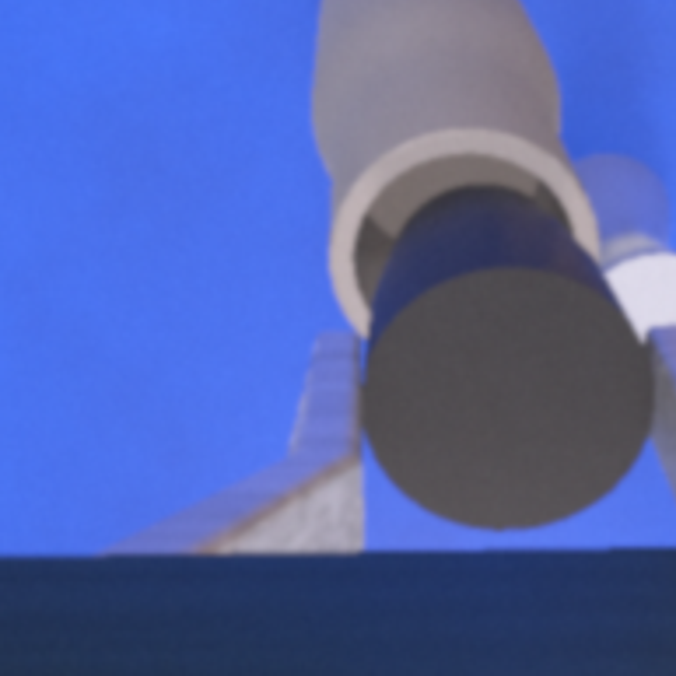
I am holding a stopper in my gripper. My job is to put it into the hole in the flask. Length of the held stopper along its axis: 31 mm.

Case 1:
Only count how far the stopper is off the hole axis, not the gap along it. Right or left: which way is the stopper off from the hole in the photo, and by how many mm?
Right, 1.5 mm
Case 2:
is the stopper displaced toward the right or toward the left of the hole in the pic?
toward the right
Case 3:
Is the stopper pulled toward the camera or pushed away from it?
pushed
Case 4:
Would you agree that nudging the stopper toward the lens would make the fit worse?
No
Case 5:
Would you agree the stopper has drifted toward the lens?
No
